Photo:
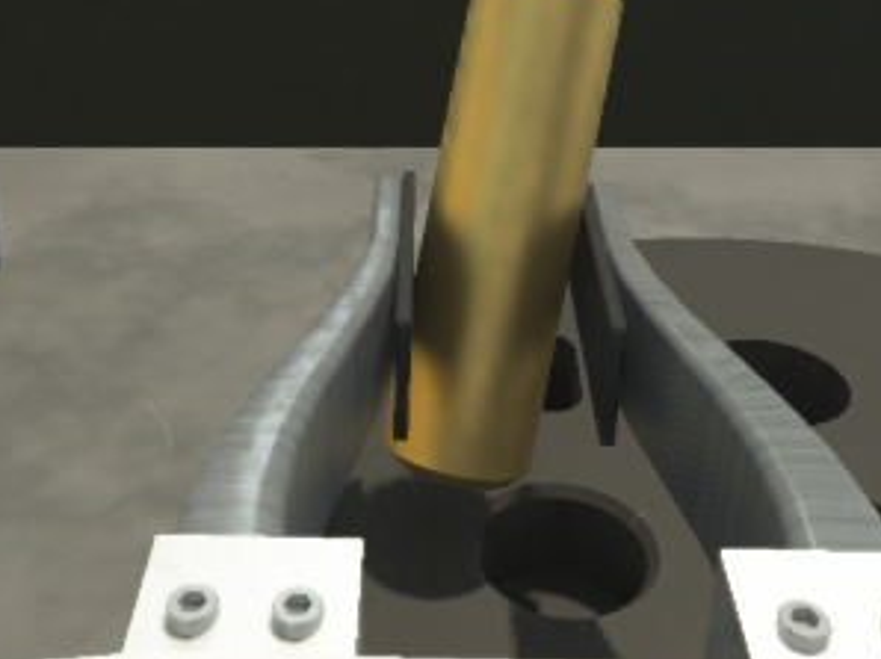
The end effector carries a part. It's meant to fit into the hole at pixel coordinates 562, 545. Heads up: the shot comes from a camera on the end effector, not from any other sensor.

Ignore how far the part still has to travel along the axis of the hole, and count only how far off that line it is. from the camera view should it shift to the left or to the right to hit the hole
to the right

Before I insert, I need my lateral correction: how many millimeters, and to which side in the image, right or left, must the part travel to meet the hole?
16 mm, right

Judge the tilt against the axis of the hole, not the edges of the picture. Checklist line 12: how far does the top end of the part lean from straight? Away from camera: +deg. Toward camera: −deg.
20°

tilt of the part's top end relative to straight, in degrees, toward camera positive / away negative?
-20°

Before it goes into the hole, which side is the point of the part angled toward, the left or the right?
It's angled toward the left.

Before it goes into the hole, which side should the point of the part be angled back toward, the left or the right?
It should be angled back toward the right.

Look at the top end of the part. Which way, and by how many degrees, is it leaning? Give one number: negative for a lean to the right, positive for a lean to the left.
-8°

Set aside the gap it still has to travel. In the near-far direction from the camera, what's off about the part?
It's too far from the camera.

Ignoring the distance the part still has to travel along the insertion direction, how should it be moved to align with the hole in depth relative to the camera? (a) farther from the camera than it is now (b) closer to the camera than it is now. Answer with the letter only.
b

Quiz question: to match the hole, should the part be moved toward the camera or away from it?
Toward it
